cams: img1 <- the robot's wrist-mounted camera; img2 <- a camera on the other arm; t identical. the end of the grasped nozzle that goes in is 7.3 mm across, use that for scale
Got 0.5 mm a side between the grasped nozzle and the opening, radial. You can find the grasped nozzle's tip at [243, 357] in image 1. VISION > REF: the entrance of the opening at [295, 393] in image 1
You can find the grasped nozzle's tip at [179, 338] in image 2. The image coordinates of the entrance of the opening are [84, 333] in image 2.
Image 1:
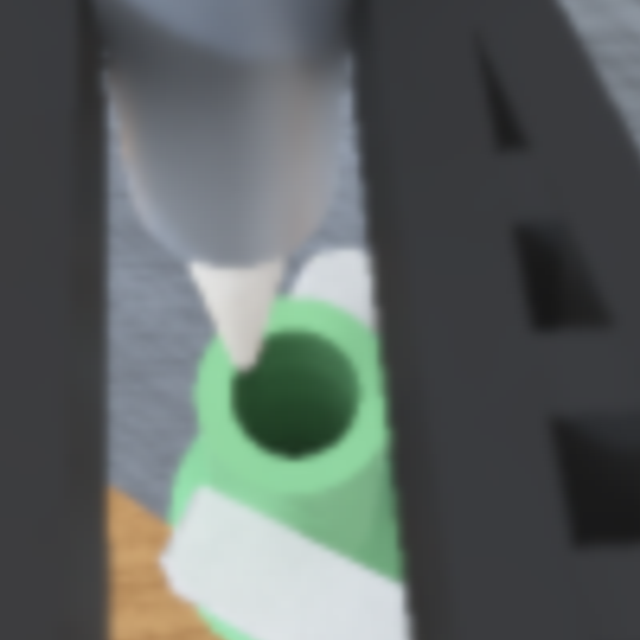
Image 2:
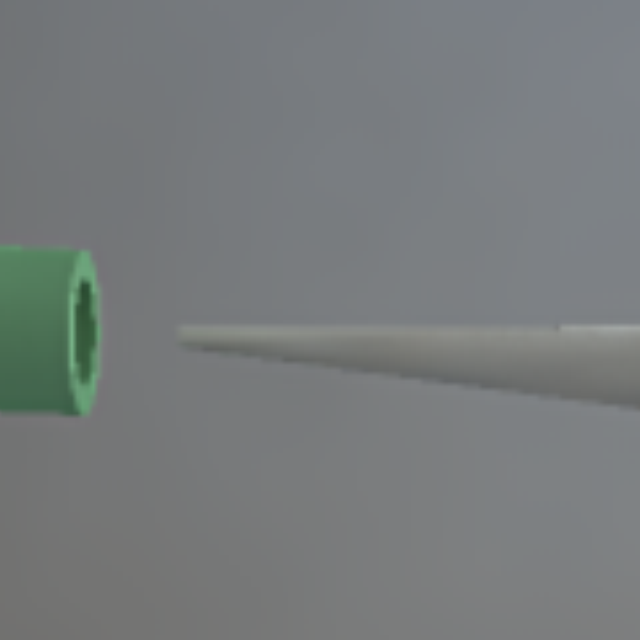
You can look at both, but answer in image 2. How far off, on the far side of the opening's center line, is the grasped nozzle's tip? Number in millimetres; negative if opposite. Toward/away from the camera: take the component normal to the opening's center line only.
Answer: 3.3
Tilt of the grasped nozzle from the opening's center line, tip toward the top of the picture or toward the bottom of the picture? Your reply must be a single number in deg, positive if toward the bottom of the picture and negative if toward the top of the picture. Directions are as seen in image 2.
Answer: -1
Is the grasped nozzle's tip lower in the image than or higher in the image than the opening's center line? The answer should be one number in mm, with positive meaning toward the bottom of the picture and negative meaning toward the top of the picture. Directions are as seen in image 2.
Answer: 0.0
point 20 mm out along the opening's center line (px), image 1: [294, 328]
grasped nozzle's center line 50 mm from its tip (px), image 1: [230, 117]
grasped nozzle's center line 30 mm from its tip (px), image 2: [566, 363]
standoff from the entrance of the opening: 6.6 mm
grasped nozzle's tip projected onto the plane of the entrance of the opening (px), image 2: [93, 333]
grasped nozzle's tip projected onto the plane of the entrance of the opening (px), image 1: [245, 377]
